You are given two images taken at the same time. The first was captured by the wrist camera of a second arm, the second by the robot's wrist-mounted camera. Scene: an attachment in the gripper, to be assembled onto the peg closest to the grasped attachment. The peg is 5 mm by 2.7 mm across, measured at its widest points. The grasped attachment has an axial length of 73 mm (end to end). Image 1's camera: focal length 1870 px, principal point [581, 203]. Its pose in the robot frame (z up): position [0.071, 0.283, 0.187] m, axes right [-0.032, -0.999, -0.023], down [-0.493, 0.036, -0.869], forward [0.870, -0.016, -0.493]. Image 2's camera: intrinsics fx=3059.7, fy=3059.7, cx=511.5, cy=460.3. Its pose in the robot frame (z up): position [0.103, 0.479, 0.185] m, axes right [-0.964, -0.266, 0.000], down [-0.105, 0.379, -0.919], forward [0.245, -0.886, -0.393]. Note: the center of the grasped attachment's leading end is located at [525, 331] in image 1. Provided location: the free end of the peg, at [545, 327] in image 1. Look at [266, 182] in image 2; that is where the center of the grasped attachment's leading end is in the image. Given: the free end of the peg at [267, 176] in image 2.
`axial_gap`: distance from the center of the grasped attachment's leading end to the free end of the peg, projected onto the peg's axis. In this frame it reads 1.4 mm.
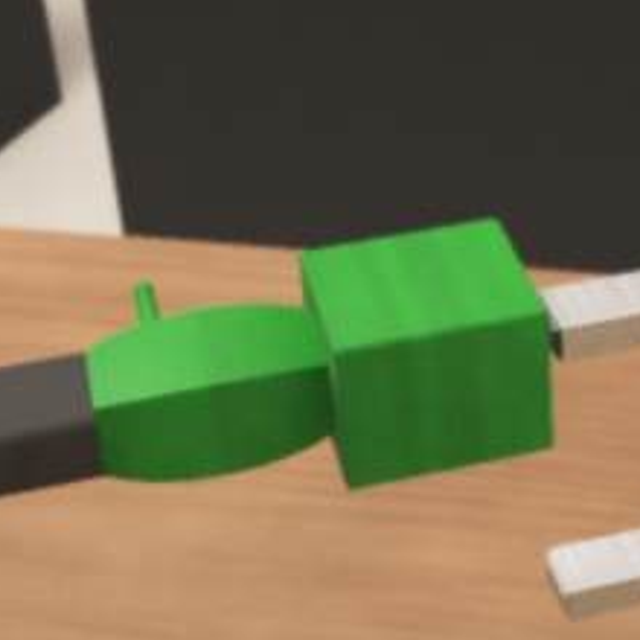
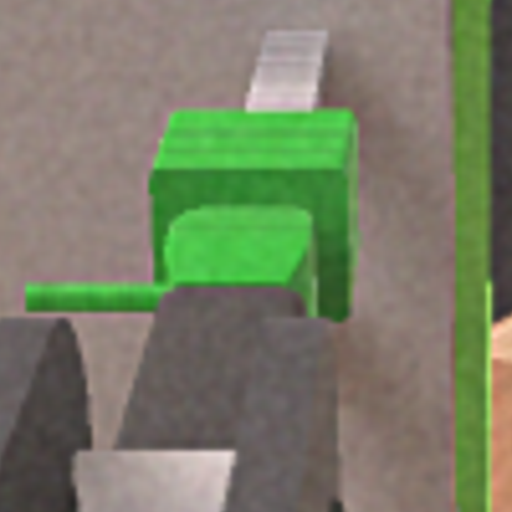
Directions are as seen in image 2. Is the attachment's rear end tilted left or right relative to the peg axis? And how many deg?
0°
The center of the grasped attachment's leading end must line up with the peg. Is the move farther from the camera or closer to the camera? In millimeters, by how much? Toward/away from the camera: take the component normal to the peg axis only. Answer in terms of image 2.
0.0 mm
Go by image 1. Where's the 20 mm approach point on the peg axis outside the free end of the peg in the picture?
[244, 384]
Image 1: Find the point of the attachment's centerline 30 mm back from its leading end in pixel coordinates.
[62, 419]
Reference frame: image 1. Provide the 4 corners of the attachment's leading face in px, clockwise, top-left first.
[496, 214], [550, 313], [555, 453], [503, 346]
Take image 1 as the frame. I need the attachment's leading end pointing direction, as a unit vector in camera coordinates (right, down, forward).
[0.95, -0.17, 0.25]
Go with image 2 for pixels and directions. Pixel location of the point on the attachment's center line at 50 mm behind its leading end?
[199, 461]
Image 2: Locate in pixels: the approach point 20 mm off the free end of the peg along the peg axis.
[244, 271]
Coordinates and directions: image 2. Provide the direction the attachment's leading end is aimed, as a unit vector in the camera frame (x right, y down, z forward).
[0.00, -0.39, 0.92]
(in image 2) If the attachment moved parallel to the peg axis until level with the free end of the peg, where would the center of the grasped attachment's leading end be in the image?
[267, 176]
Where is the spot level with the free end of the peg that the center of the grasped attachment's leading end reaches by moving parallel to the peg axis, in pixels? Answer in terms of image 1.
[545, 327]
